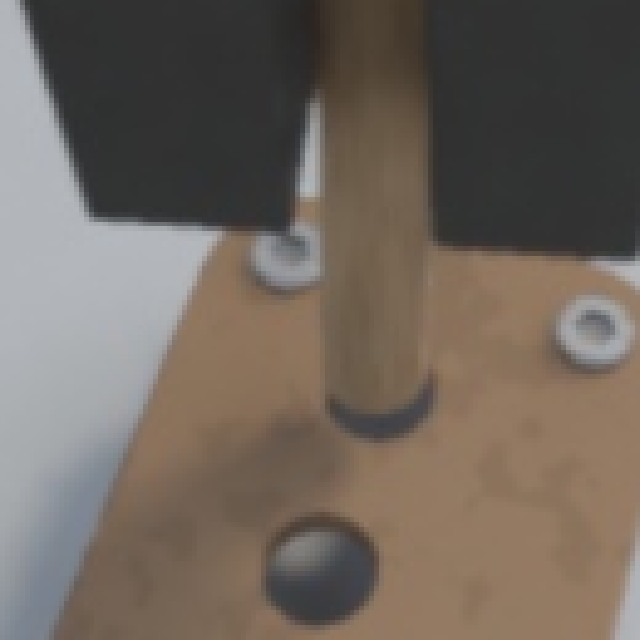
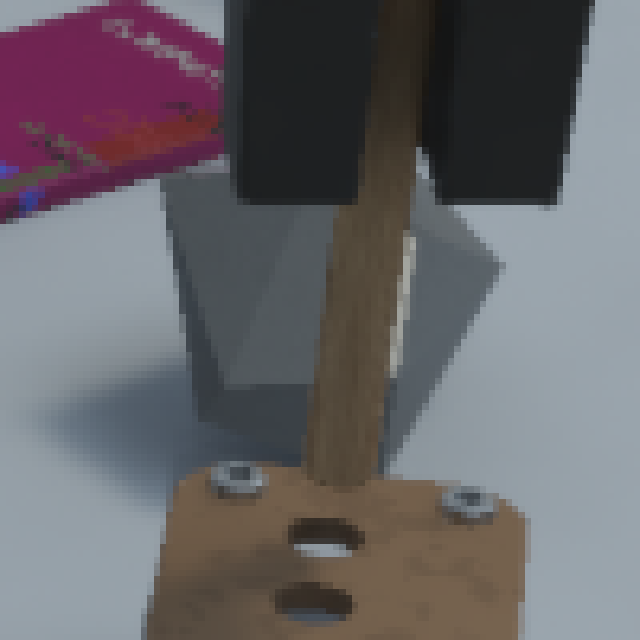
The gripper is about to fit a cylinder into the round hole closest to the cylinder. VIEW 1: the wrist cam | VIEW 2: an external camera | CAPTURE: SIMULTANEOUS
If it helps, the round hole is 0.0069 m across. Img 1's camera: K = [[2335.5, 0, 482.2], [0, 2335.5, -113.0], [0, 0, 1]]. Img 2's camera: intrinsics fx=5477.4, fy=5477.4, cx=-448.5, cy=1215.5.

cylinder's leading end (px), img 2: (337, 475)
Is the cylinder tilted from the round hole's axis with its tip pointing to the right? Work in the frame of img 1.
no
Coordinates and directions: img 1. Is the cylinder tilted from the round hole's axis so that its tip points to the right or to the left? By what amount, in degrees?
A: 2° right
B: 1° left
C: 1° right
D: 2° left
D
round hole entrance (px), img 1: (380, 389)
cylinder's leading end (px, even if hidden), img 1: (374, 369)
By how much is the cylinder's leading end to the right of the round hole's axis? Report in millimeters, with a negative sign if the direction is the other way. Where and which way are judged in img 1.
-0.3
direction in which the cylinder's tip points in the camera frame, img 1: [-0.04, 0.65, 0.75]
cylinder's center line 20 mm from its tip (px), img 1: (377, 175)
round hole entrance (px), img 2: (324, 536)
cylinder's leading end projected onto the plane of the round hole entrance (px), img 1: (377, 426)
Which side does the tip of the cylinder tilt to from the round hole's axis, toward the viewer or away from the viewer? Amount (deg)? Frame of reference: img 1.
1° toward
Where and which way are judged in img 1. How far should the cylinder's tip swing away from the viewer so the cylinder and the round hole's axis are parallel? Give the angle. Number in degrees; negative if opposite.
1
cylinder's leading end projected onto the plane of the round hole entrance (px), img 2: (328, 550)
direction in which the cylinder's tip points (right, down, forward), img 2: [-0.04, 0.83, 0.56]
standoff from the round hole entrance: 7.2 mm
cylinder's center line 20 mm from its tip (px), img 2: (367, 255)
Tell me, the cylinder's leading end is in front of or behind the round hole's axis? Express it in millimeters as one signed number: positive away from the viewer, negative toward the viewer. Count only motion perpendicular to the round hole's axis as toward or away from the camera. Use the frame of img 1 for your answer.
-2.4
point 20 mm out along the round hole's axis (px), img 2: (348, 324)
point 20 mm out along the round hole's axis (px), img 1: (373, 216)
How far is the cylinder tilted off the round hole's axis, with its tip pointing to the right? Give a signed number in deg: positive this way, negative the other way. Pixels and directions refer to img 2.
-1
